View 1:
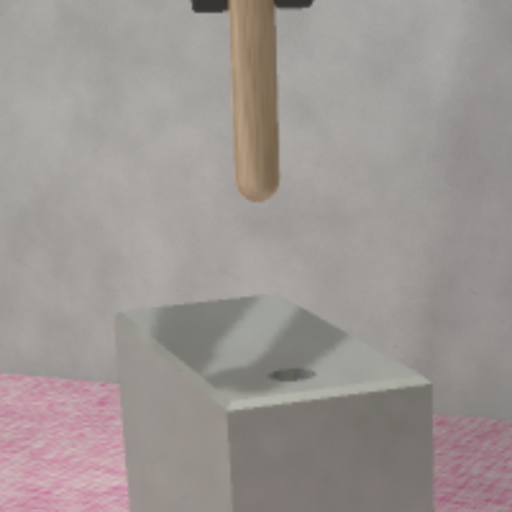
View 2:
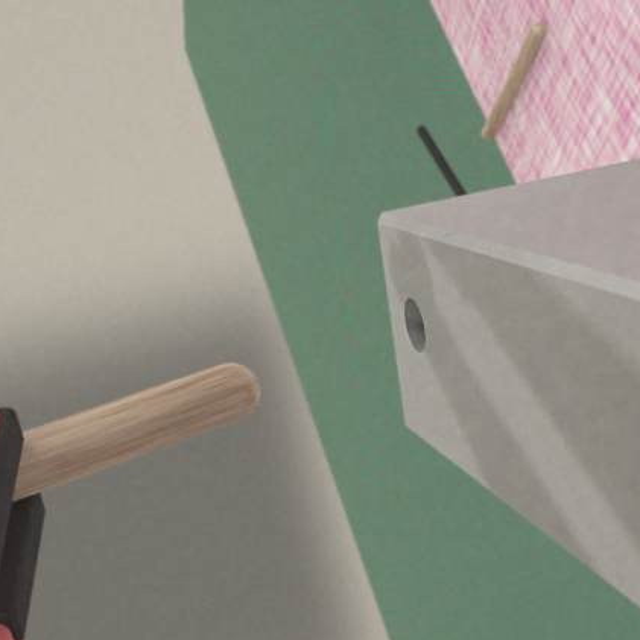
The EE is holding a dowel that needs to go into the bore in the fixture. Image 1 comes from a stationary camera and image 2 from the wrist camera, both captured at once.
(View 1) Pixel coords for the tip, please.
(257, 202)
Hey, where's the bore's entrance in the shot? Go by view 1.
(292, 374)
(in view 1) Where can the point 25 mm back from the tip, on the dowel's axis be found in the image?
(252, 14)
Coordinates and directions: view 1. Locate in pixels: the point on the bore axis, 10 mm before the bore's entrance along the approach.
(288, 303)
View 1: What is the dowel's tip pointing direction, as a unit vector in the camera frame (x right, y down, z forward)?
[0.03, 0.98, 0.20]
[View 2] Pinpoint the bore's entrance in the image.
(414, 325)
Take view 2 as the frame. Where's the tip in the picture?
(256, 383)
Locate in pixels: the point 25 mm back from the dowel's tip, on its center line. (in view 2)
(36, 460)
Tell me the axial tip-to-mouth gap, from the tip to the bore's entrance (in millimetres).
22.4 mm
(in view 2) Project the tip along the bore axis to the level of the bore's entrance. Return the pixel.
(446, 338)
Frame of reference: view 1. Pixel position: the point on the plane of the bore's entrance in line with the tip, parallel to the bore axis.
(266, 359)
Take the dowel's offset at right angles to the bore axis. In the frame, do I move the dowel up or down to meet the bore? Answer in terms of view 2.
up
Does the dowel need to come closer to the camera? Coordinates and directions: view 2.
No.
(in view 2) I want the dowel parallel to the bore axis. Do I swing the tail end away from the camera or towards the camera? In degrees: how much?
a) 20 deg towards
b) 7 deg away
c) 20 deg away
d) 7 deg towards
b
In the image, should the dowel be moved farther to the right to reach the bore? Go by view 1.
Yes
